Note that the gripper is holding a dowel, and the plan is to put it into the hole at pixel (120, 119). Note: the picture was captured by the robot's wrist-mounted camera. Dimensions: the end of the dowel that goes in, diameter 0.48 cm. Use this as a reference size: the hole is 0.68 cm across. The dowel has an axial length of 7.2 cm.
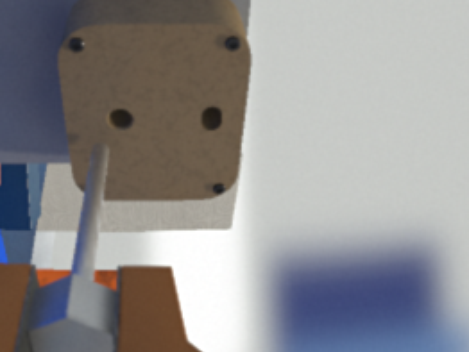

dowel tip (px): (100, 149)
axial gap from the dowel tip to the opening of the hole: 3.5 mm
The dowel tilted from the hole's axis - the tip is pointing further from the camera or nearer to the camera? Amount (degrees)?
further, 11°
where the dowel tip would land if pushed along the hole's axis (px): (101, 141)
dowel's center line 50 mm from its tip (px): (83, 268)
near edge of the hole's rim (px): (121, 110)
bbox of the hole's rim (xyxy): [108, 110, 132, 129]
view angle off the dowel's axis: 30°
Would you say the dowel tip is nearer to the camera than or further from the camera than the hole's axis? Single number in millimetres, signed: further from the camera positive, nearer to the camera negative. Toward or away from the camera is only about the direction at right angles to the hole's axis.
8.7
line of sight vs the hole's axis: 38°
